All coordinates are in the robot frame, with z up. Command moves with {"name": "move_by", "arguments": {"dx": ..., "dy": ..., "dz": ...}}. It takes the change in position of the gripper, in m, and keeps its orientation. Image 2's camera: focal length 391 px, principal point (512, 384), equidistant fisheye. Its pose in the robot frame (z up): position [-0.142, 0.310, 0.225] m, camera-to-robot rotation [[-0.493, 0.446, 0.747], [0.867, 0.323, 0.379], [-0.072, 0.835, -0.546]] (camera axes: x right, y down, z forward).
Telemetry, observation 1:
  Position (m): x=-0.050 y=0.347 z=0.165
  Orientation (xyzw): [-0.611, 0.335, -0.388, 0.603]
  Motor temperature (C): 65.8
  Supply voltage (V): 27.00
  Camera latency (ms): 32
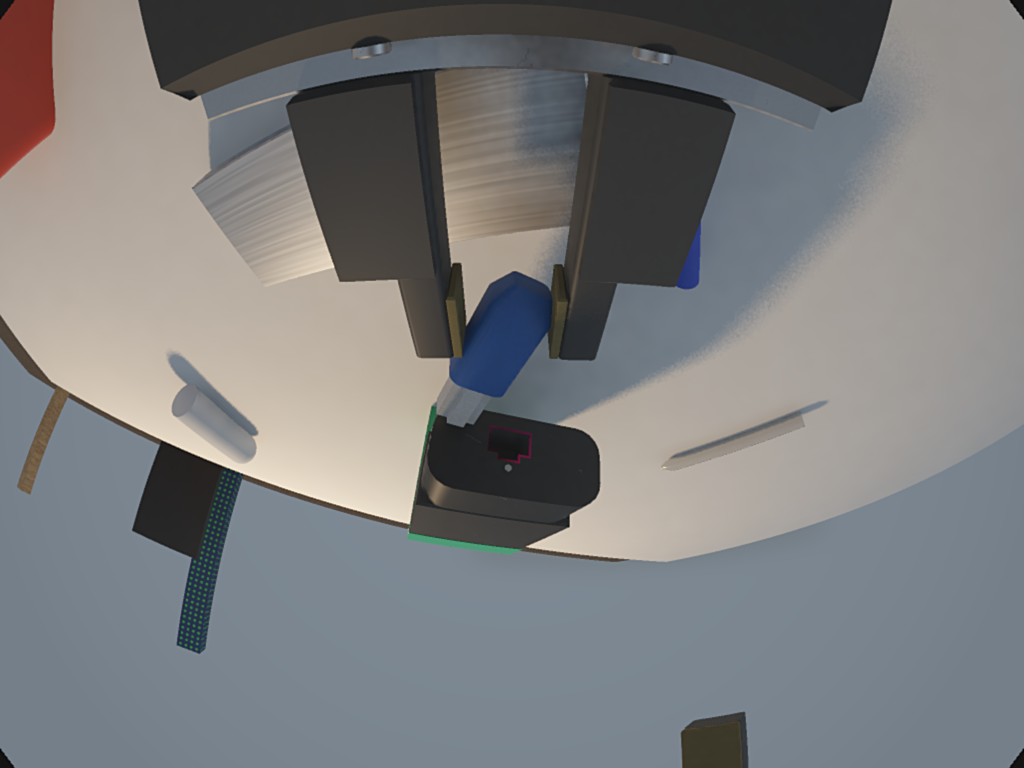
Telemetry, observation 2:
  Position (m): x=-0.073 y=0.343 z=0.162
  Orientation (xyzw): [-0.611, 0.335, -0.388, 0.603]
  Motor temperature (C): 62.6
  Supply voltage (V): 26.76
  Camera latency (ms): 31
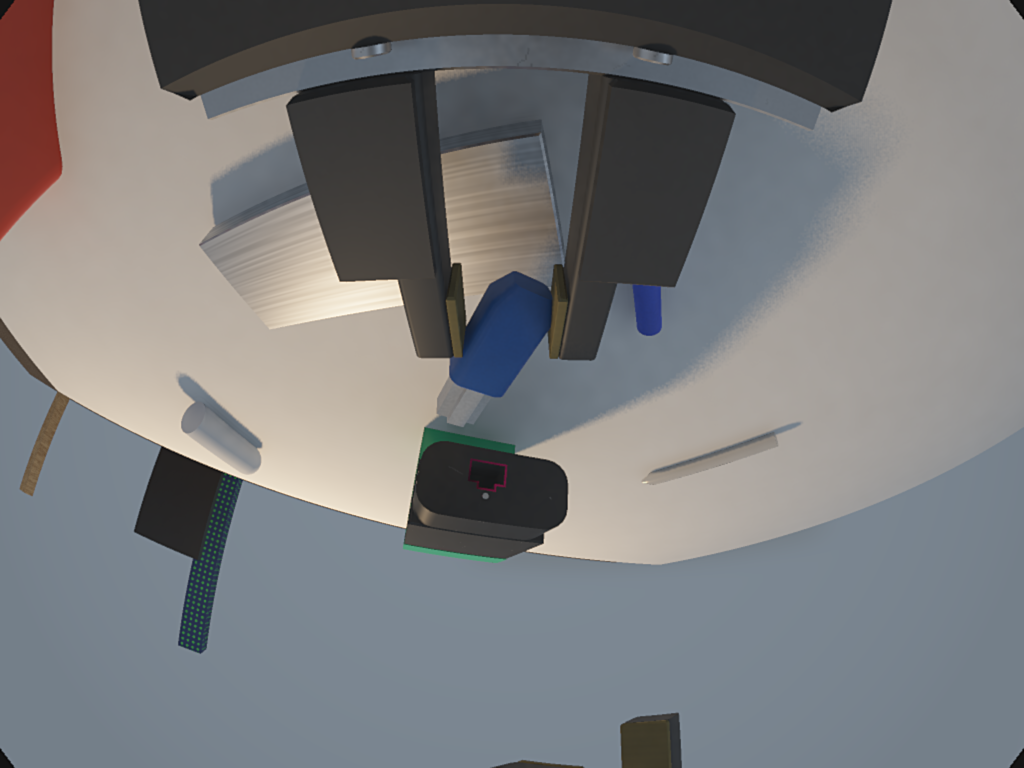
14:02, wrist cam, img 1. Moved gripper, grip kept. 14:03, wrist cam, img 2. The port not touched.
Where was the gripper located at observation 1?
x=-0.050 y=0.347 z=0.165
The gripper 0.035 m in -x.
{"name": "move_by", "arguments": {"dx": -0.035, "dy": 0.000, "dz": 0.000}}
